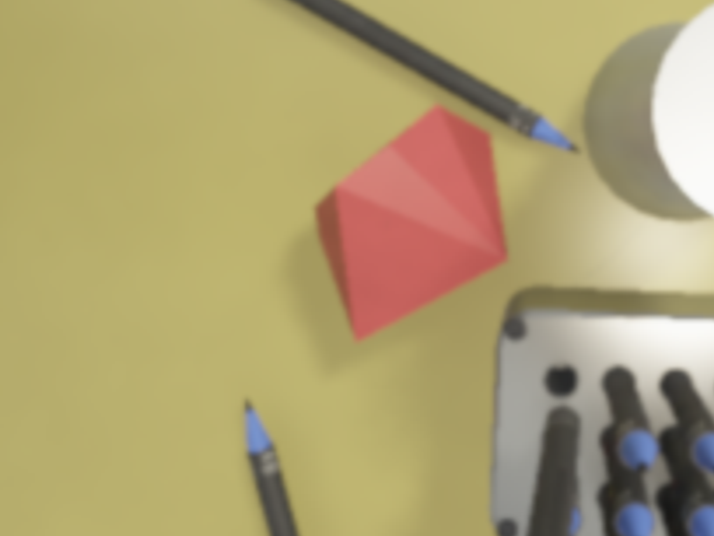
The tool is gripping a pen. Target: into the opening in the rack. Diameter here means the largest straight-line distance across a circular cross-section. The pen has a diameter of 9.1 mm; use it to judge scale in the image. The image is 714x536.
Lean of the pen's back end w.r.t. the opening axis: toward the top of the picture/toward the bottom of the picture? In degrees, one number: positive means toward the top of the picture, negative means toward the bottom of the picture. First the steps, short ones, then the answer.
Leading end at x=563, y=420
50 mm back along its center line: x=552, y=510
If it were straight, that would be at x=566, y=486
The difference has a component of 24.5 px toward the bottom of the picture
At about 4.79 px/mm, that's 24.5 / 4.79 = 5.1 mm
Its back end leans asin(5.1 / 50) = 6° that way, so its leading end points toward the top of the picture
Final answer: -6
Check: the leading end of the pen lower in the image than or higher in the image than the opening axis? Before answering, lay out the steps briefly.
Leading end at x=563, y=420, opening at x=561, y=380
Gap along the axis ≈ 30.4 mm
Pushed straight in, it lands at x=561, y=392
Its miss has a component of 11.3 px toward the bottom of the picture
Scale that way ≈ 3.49 px/mm
Offset = 11.3 / 3.49 = 3.2 mm
Final answer: lower
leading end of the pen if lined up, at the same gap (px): x=563, y=408
